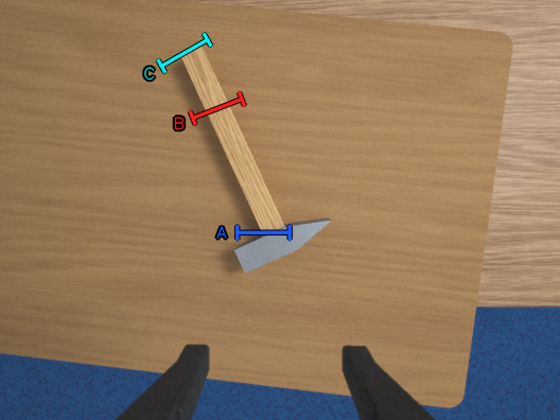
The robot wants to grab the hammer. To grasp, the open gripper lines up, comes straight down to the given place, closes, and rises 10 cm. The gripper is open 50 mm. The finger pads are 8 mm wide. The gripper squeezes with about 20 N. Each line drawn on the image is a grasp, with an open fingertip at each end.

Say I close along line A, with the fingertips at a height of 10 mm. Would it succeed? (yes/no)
no
